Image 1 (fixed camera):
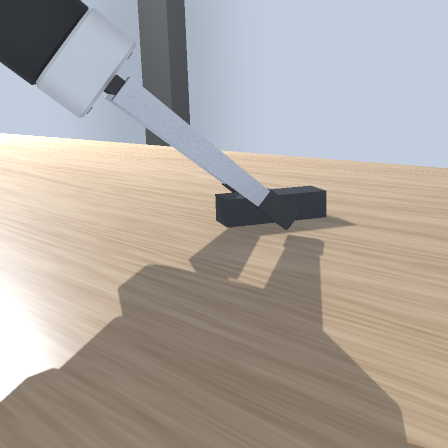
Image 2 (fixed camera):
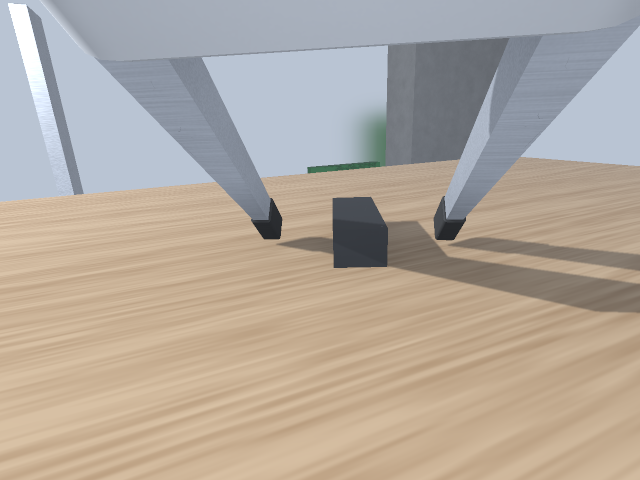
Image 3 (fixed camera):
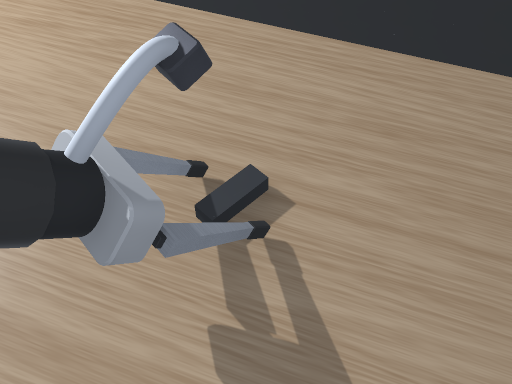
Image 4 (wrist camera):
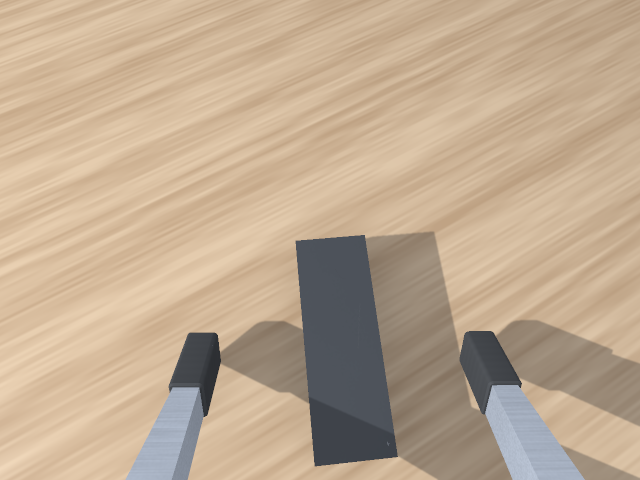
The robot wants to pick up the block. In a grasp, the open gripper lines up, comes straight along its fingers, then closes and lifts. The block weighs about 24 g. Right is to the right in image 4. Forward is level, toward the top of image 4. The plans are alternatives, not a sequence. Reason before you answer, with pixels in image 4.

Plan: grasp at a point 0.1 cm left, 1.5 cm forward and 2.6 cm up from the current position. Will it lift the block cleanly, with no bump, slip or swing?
Open fingertips: [204, 276] and [481, 276]
Their height above the table: 3.4 cm
Way in: clear.
Between the pads: nothing. They close 1.7 cm to the side of it.
Answer: No.

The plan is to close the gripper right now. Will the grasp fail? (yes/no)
Open fingertips: [219, 347] and [461, 346]
Their height above the table: 0.8 cm
Way in: clear.
The fingers overlap it by 2.0 cm from their tips.
Width at the pads: 2.4 cm
Once gripped, the pads press on it head-on.
Weight: about 24 g
Center of mass: [340, 344]
The pads can hold that.
Answer: no
